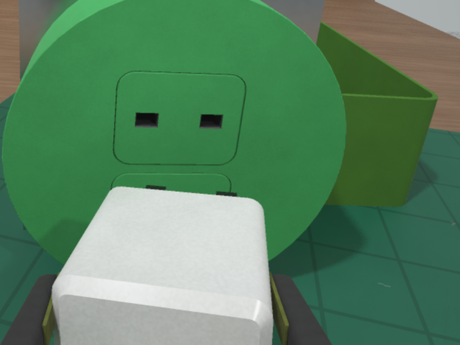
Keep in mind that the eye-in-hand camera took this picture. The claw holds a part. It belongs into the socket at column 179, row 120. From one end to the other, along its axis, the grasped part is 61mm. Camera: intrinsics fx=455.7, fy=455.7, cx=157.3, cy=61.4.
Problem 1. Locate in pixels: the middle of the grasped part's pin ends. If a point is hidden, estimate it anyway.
(191, 193)
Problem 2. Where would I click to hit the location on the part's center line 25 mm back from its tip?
(180, 239)
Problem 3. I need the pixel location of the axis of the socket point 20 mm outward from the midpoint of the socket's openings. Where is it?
(189, 151)
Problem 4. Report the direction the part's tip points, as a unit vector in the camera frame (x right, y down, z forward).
[0.18, -0.19, 0.96]
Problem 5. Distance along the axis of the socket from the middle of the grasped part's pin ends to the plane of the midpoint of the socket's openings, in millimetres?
17 mm
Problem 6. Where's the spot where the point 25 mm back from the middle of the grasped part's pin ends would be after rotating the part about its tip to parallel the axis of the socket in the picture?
(208, 251)
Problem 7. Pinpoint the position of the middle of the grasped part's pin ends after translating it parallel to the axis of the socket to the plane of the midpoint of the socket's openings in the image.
(182, 164)
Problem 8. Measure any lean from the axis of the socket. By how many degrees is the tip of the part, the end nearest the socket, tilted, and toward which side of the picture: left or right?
14° to the right
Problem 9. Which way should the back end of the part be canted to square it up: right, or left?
It should be canted right.
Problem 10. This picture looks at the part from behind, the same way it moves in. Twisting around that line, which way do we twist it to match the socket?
Clockwise.
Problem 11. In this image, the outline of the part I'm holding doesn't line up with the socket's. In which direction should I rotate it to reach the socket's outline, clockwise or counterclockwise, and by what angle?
Clockwise, 5°.
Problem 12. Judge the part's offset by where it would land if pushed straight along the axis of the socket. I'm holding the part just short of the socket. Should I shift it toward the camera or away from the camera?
I should shift it toward the camera.
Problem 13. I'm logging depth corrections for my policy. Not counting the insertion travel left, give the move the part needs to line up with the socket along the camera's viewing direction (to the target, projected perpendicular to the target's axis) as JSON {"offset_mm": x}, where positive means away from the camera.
{"offset_mm": -17}
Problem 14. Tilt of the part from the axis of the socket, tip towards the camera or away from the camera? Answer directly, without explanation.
away
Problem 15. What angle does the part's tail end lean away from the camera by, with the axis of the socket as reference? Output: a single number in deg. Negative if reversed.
-13
